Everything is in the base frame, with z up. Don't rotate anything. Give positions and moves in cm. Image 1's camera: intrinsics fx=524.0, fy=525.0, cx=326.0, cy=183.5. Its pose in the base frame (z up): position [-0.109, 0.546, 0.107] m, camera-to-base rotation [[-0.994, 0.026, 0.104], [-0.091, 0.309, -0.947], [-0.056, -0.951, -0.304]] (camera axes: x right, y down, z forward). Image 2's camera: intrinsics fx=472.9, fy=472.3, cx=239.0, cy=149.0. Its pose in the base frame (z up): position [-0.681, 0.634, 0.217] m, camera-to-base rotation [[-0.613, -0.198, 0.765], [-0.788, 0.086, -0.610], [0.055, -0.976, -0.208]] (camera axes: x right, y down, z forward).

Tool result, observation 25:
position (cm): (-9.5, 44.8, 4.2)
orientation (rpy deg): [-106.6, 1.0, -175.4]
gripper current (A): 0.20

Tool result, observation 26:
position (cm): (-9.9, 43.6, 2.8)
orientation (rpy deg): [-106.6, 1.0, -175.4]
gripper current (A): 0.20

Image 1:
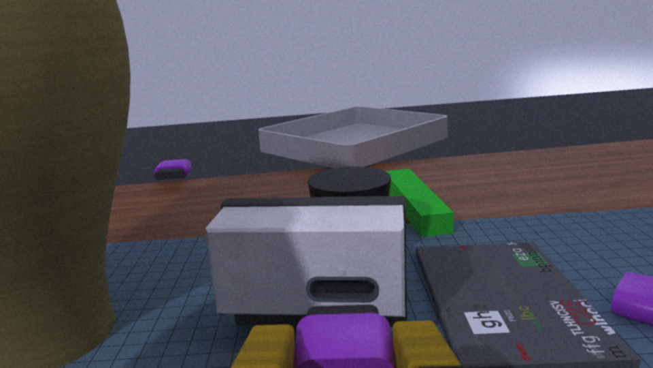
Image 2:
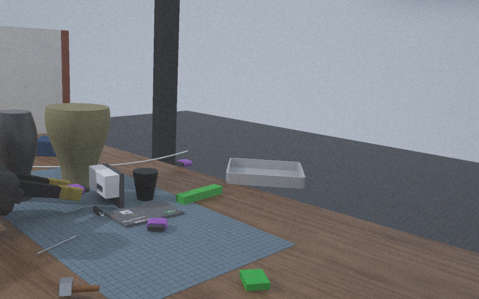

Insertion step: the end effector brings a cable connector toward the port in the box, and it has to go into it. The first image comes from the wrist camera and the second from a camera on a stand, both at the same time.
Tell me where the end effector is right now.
(-9.9, 43.6, 2.8)
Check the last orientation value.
[-106.6, 1.0, -175.4]
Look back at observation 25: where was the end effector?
(-9.5, 44.8, 4.2)
